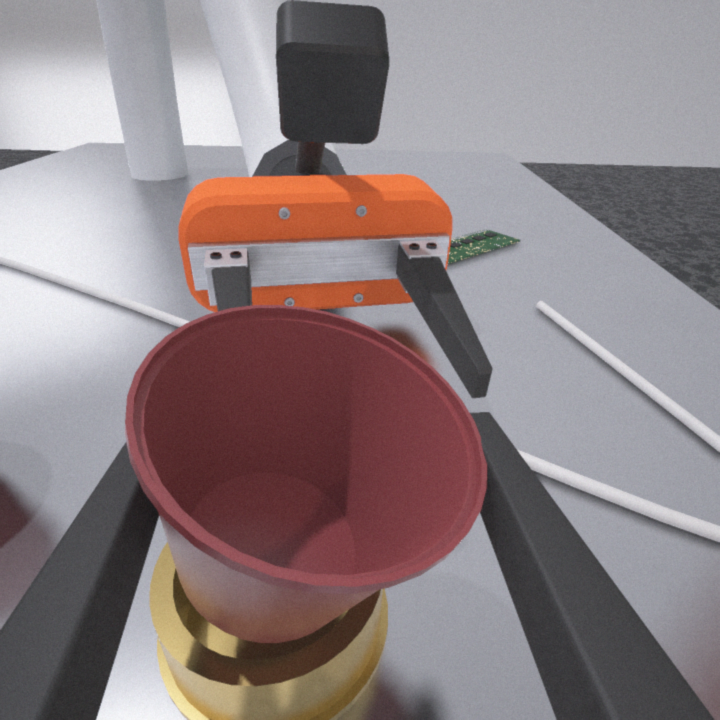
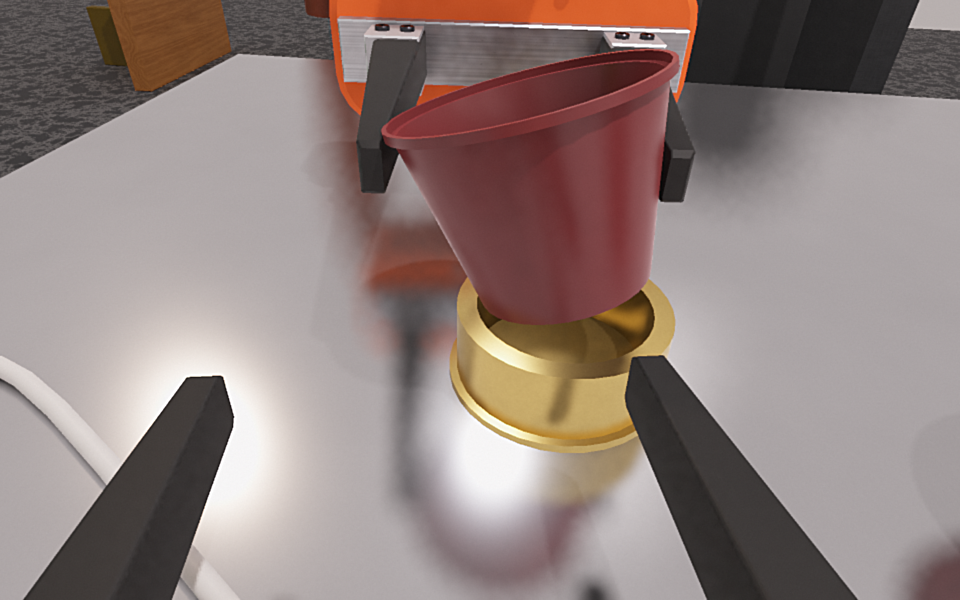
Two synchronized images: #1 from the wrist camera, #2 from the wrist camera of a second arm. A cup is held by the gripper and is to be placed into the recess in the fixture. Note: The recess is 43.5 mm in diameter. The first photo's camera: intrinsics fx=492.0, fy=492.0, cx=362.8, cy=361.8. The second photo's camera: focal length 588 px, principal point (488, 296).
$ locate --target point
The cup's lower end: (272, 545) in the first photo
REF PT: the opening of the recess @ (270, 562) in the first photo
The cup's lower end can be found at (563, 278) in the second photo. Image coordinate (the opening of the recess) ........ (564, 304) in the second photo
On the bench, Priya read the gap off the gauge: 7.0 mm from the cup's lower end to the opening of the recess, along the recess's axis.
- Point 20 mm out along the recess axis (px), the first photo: (263, 503)
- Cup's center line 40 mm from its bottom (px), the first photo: (316, 427)
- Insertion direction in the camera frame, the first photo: [-0.02, 0.85, 0.53]
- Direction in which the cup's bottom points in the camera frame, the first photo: [-0.31, 0.74, 0.59]
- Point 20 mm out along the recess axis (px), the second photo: (574, 232)
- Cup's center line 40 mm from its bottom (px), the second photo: (528, 111)
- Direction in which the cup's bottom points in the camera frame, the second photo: [0.24, 0.86, 0.45]
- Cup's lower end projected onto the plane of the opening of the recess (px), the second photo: (560, 302)
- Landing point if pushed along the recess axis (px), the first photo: (274, 565)
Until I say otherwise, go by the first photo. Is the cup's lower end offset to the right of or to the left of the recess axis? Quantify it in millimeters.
Right, 0.8 mm
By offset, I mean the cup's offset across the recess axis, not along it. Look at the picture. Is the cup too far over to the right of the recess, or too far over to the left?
right
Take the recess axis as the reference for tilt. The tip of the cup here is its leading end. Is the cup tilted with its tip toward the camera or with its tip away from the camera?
It's tilted 11° with its tip away from the camera.
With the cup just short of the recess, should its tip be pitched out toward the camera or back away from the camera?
Out toward the camera
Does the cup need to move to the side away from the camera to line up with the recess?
Yes
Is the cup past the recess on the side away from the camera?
No
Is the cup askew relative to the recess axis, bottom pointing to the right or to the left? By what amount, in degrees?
Left, 14°
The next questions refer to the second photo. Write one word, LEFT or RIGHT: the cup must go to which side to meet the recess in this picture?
RIGHT
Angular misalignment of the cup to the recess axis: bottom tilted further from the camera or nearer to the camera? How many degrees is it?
Nearer, 5°
